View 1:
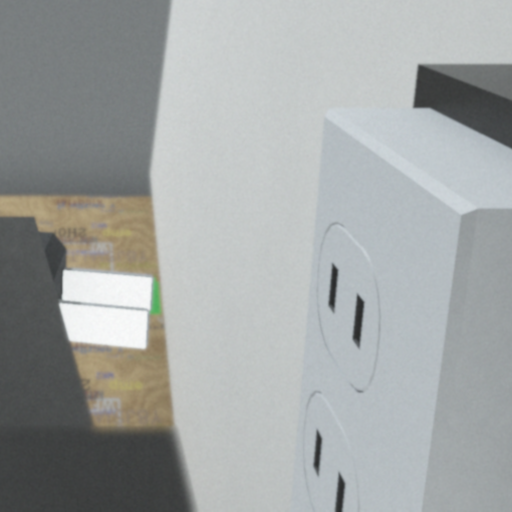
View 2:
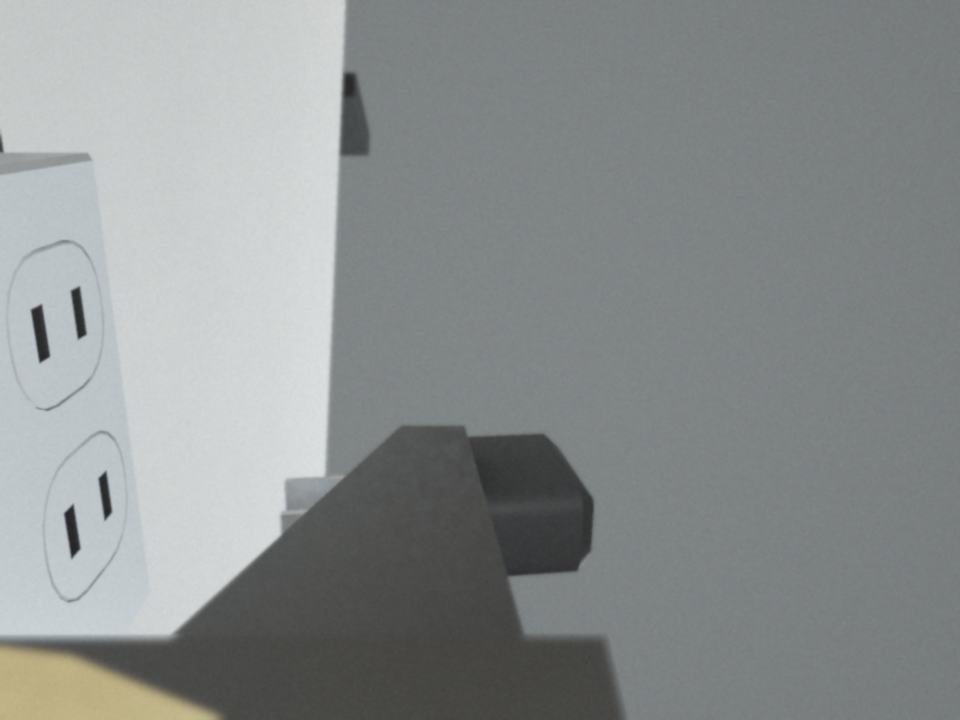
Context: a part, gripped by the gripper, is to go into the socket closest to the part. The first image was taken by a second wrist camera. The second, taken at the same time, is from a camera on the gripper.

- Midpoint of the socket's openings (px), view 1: (345, 303)
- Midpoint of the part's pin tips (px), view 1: (150, 310)
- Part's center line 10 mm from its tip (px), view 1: (90, 304)
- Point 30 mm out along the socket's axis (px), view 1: (165, 303)
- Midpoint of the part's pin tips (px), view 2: (282, 513)
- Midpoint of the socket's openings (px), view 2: (89, 512)
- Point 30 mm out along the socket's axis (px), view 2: (269, 512)
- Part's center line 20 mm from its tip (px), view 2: (403, 506)
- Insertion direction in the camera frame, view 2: [-1.00, 0.00, -0.01]
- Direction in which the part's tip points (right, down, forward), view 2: [-0.99, 0.03, -0.17]
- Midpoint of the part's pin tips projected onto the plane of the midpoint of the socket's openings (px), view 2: (85, 513)
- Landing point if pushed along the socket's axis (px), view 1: (347, 310)
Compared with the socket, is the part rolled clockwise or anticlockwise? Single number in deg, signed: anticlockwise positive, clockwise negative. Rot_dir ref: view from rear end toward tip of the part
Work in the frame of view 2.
-1.1
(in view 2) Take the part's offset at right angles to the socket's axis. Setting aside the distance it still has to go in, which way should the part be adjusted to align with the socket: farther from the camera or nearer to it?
Farther
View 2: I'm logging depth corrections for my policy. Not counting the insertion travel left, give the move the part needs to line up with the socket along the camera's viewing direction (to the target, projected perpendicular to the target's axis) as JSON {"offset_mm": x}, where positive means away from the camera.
{"offset_mm": 2}
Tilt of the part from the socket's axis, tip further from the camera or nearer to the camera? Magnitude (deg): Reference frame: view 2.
8.6° nearer
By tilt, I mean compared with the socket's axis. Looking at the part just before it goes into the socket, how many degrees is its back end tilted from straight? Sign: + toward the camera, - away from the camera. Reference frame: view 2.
-8.6°
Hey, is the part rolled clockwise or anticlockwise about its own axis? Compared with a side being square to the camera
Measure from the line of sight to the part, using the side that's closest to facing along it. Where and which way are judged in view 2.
Anticlockwise
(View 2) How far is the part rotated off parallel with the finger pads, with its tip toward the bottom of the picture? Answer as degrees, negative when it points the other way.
-1.2
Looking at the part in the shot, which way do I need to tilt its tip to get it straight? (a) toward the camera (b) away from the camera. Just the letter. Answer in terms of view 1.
b
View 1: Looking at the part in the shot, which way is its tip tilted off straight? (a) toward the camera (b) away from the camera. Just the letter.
a
